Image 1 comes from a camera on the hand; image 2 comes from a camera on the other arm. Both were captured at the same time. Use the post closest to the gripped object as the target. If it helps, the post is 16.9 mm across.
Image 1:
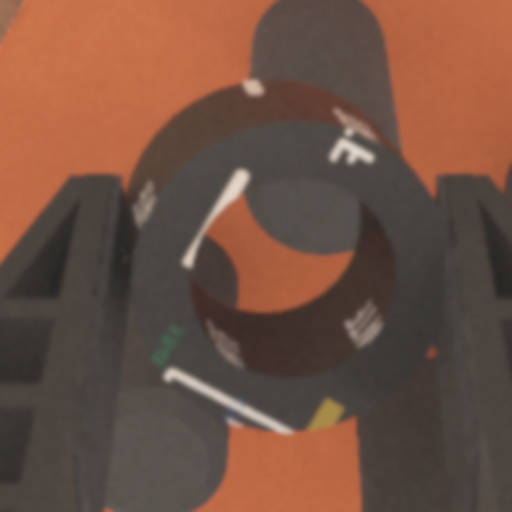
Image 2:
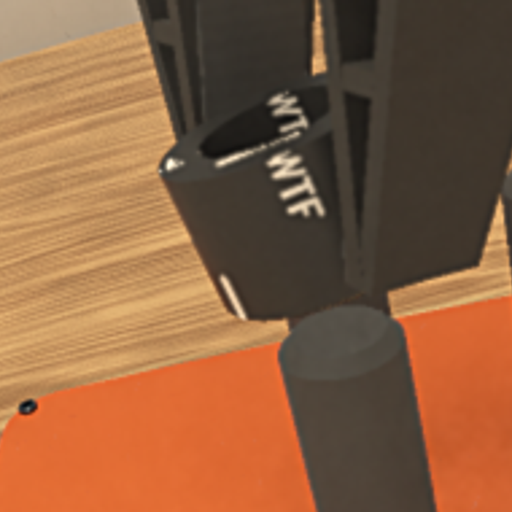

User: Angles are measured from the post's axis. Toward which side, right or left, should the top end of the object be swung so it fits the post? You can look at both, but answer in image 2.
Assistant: right
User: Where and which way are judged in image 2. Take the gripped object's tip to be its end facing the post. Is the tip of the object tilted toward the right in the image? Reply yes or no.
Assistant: yes
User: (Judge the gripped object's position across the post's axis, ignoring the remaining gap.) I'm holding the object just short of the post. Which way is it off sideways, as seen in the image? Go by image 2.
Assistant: Right.
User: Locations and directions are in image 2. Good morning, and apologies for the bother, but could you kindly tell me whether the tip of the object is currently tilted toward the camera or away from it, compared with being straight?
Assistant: Toward
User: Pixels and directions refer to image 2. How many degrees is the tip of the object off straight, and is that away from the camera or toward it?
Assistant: 3°, toward the camera
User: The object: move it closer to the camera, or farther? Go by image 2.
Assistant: Farther
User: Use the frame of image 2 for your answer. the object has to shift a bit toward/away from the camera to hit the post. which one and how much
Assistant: away, 6 mm
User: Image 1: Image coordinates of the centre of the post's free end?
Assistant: (324, 188)
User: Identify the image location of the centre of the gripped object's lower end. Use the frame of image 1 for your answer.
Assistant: (267, 222)
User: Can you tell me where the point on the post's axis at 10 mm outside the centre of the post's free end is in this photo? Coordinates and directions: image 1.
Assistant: (325, 227)
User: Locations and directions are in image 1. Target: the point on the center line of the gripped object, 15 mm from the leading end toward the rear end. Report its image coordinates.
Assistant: (288, 268)
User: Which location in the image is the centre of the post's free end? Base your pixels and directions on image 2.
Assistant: (338, 330)
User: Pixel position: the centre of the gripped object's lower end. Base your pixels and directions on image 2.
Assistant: (330, 256)
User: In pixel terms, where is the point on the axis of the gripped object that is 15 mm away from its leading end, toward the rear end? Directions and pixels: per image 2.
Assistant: (282, 146)
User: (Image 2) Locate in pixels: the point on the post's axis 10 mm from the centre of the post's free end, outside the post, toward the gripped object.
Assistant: (323, 262)
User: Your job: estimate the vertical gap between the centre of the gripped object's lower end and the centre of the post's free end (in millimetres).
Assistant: 13 mm
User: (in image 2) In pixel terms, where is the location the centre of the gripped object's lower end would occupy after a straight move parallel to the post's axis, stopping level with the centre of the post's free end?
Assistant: (351, 352)
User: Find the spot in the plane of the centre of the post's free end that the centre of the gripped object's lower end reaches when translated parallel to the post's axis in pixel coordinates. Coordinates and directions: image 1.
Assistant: (269, 170)
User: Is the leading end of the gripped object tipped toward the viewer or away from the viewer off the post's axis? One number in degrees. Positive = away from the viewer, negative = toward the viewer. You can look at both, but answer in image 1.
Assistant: 8
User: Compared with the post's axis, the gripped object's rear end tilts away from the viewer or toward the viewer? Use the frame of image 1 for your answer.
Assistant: Toward
